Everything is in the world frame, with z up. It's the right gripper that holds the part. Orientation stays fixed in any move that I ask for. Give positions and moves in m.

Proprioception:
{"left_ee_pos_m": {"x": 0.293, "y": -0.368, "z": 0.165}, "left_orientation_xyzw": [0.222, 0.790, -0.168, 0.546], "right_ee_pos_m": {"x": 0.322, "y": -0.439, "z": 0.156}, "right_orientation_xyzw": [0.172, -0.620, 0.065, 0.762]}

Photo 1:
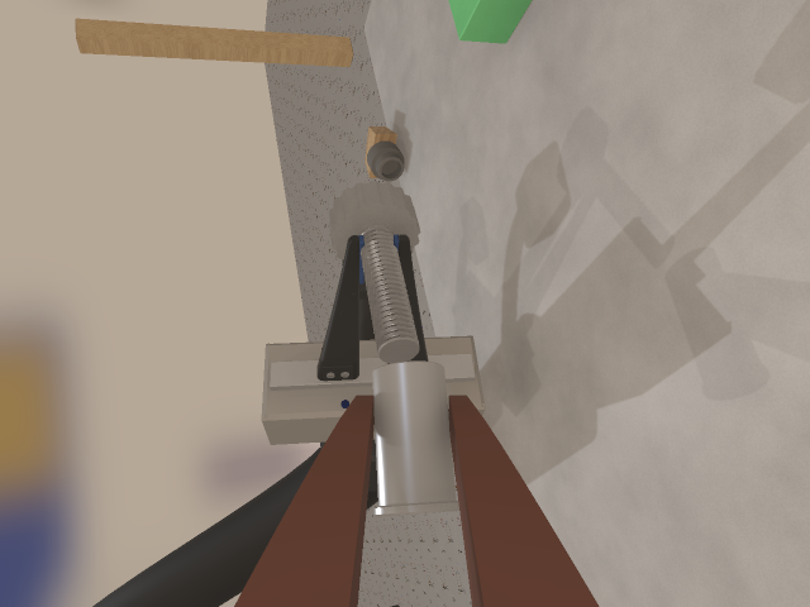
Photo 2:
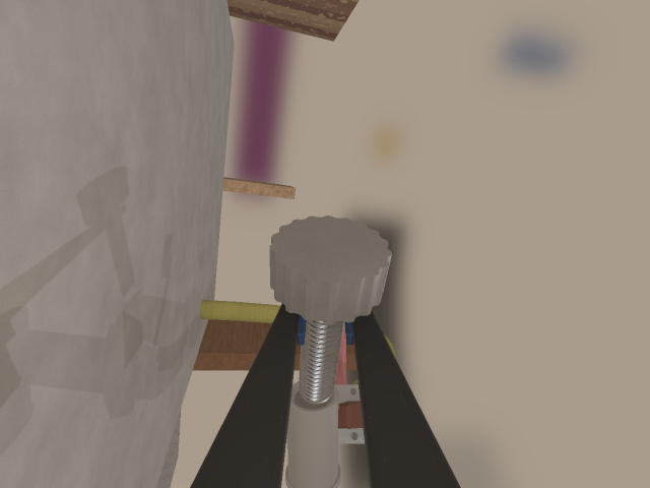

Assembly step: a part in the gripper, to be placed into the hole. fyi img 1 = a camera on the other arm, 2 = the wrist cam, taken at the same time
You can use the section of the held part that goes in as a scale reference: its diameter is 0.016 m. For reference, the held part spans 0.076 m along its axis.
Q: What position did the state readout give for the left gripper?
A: {"x": 0.293, "y": -0.368, "z": 0.165}
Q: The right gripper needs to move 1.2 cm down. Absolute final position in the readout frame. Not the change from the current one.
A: {"x": 0.322, "y": -0.439, "z": 0.144}
